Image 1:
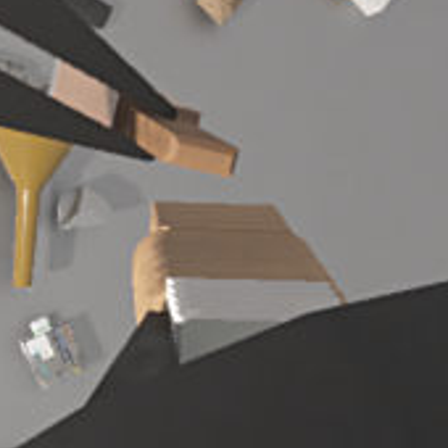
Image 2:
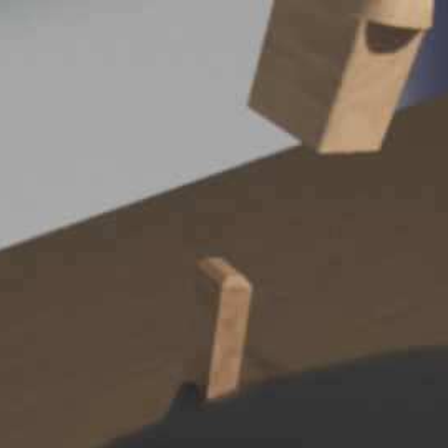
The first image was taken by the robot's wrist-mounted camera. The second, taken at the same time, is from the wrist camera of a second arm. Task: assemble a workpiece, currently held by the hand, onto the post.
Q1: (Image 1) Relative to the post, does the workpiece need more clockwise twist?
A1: Yes.
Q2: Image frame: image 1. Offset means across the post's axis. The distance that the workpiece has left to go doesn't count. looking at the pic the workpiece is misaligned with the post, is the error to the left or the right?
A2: to the left
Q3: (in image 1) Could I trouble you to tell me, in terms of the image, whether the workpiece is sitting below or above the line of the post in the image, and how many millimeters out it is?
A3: Below, 9.9 mm
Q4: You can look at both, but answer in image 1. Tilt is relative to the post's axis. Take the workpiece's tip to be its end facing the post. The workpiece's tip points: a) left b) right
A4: b
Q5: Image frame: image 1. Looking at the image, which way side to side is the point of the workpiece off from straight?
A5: Right
